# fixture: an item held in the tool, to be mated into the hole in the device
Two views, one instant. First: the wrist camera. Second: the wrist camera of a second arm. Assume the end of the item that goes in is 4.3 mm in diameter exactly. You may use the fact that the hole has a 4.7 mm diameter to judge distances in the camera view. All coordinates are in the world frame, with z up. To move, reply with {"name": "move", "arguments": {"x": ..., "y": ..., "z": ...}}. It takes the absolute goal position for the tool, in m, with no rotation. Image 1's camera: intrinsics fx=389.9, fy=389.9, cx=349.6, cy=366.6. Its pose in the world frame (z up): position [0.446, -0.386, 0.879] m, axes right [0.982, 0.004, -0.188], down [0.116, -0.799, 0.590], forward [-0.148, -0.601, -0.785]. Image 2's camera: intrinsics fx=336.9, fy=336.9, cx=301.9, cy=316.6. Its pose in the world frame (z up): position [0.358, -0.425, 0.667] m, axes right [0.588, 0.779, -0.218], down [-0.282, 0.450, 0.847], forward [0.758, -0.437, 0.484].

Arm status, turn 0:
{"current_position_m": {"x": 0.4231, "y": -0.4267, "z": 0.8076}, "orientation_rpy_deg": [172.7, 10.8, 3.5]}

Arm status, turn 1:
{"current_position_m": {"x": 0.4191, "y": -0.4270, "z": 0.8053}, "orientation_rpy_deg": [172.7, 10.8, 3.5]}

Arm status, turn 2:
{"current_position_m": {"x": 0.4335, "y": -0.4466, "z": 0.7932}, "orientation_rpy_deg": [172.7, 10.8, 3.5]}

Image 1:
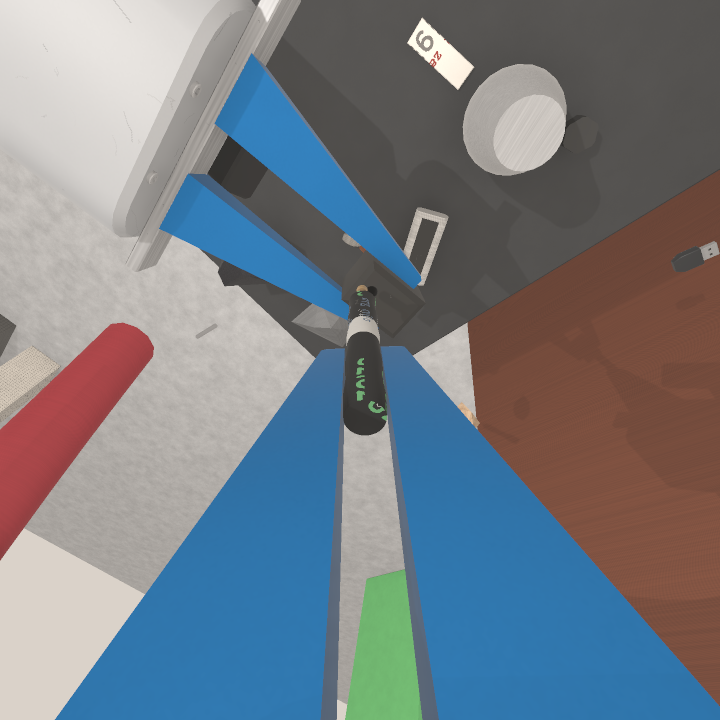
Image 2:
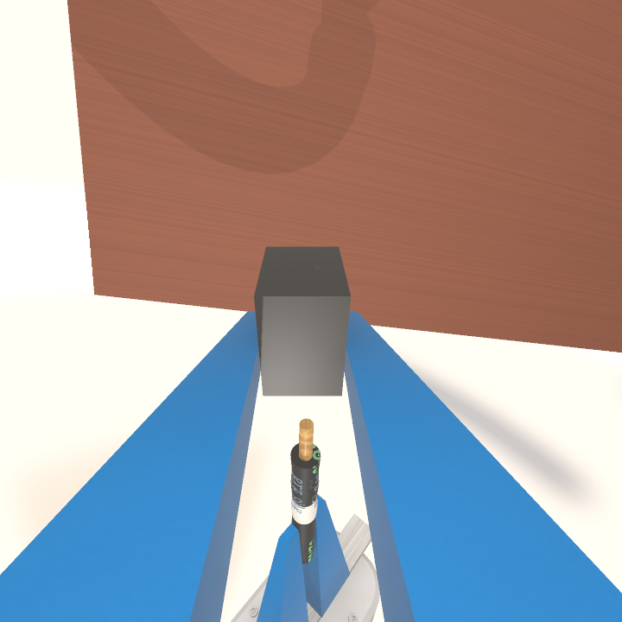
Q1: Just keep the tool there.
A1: {"name": "move", "arguments": {"x": 0.4335, "y": -0.4466, "z": 0.7932}}
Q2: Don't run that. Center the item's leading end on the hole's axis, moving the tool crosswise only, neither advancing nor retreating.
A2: {"name": "move", "arguments": {"x": 0.4377, "y": -0.4508, "z": 0.7930}}
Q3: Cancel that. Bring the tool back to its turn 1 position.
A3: {"name": "move", "arguments": {"x": 0.4191, "y": -0.4270, "z": 0.8053}}
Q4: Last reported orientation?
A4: [172.7, 10.8, 3.5]
